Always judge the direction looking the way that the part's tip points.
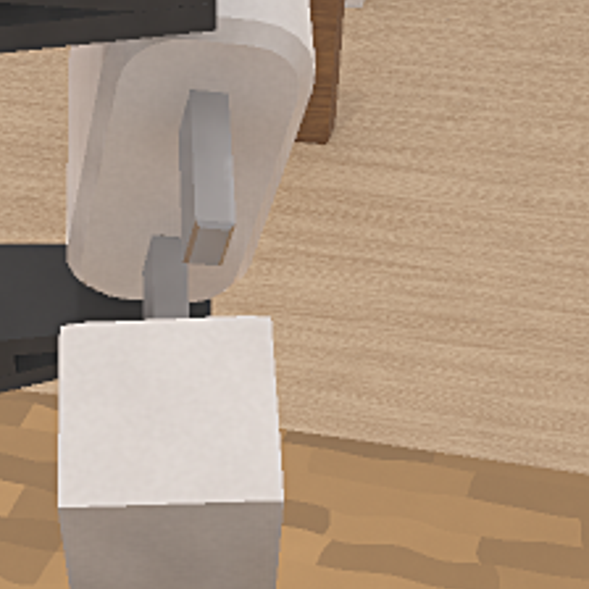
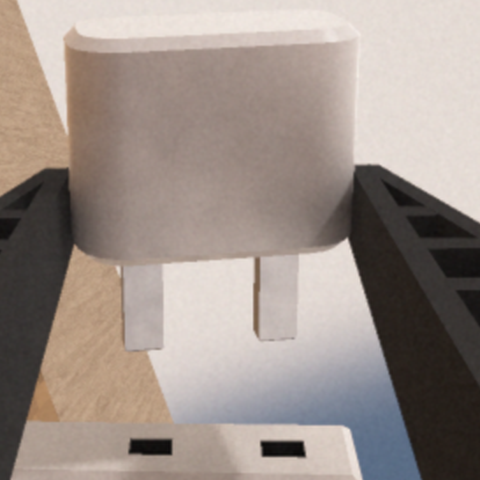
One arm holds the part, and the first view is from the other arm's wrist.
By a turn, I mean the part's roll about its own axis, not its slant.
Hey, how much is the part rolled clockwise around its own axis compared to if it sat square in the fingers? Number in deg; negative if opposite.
-11.6
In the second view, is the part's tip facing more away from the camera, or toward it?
Away
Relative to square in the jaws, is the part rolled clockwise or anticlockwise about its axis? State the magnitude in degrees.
Anticlockwise, 11.6 deg
